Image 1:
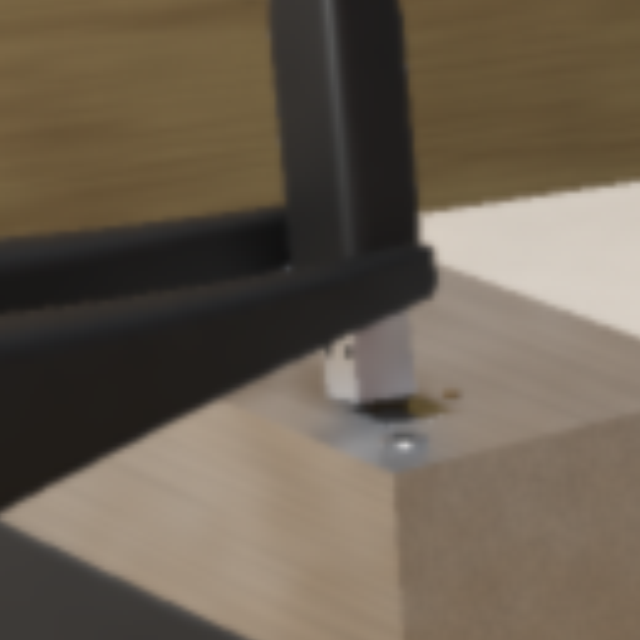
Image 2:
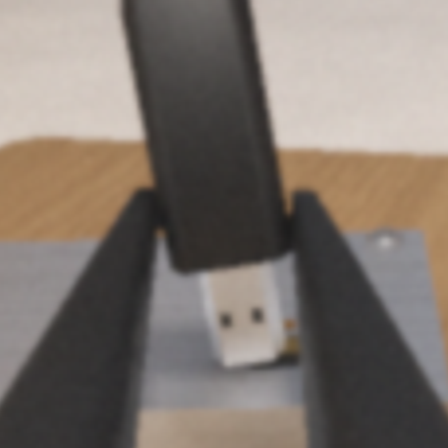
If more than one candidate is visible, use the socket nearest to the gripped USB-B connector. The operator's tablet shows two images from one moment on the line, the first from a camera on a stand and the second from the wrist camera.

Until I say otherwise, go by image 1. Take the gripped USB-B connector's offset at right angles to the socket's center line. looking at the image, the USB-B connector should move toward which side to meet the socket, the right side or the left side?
the right side

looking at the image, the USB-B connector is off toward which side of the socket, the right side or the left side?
the left side

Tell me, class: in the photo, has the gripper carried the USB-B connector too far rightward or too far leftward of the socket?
It has carried it too far leftward.

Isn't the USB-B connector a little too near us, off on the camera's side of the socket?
No

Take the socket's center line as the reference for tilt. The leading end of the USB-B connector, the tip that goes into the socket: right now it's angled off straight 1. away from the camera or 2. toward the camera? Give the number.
2
